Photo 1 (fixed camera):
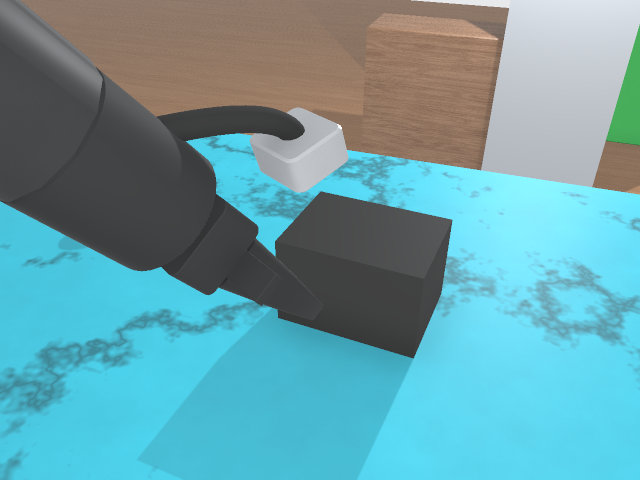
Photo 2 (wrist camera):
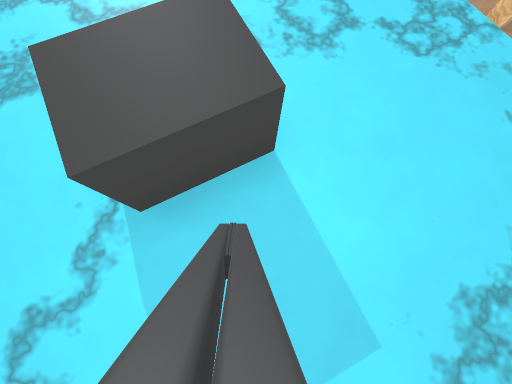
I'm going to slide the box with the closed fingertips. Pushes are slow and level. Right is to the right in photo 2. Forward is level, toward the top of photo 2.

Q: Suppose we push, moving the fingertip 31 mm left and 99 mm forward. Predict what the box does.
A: It slides, and turns counterclockwise by about 15° (seen from above).

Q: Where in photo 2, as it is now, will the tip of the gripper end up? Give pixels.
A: (187, 69)

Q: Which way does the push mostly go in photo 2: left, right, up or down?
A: up

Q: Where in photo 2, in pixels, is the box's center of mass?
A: (175, 108)

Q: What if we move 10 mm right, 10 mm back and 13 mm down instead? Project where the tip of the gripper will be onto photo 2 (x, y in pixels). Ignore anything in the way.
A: (253, 255)

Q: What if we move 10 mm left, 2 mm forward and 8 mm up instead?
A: (210, 226)

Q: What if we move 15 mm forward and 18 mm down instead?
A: (236, 211)

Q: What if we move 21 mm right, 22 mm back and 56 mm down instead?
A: (270, 276)
